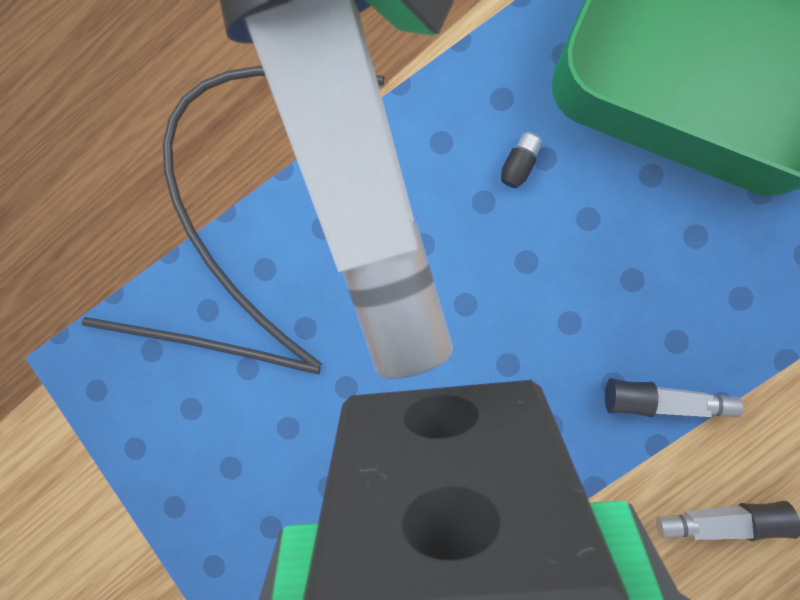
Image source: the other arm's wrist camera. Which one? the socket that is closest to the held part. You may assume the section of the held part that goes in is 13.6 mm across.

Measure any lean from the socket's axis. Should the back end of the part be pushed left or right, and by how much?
Right, 10°
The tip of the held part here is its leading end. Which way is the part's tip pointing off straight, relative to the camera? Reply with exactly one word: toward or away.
toward
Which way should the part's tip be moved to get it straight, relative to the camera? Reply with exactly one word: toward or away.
away
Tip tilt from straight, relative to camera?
7° toward the camera.
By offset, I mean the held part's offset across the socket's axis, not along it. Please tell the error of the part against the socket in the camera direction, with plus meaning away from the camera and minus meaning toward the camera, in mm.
-4.0 mm
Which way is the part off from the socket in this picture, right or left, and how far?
Left, 3.5 mm
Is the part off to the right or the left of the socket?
It's off to the left.
